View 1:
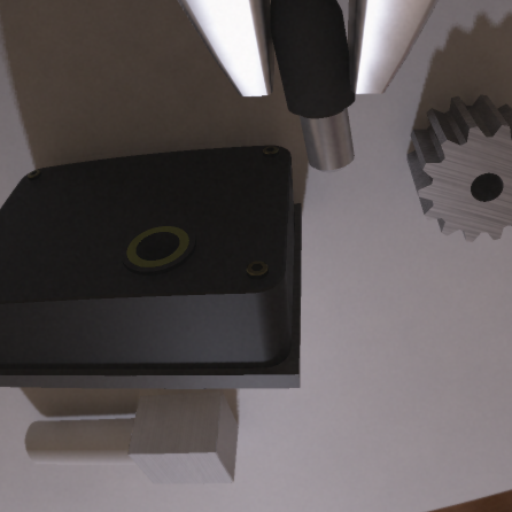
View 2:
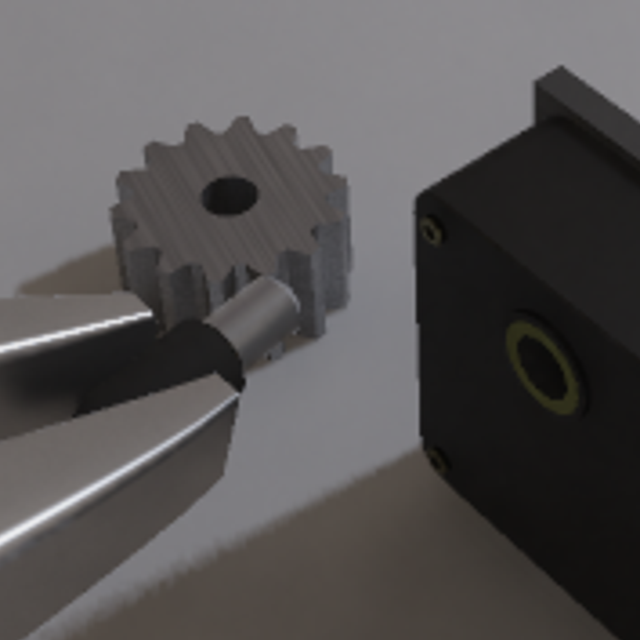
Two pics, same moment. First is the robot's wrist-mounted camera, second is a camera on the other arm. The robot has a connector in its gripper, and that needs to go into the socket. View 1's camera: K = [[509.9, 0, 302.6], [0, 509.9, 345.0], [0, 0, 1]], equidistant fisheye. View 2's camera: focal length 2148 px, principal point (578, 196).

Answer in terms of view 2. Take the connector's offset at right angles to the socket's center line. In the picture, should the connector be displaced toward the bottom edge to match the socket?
Yes
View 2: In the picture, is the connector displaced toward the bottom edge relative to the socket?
No
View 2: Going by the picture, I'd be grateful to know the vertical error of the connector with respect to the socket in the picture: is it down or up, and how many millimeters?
Up, 26.6 mm
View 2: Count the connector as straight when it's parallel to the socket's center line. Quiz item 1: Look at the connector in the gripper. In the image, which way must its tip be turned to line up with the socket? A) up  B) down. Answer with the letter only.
B
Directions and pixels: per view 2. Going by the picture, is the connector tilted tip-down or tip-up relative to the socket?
tip-up
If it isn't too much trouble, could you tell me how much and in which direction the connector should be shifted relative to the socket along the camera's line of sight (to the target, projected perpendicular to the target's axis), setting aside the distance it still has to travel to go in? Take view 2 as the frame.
27.4 mm toward the camera
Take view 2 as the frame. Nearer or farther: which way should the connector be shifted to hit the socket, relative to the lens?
Nearer
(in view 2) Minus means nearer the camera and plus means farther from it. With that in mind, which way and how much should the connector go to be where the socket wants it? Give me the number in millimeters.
-27.4 mm
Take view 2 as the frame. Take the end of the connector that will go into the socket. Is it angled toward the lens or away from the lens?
Away from the lens
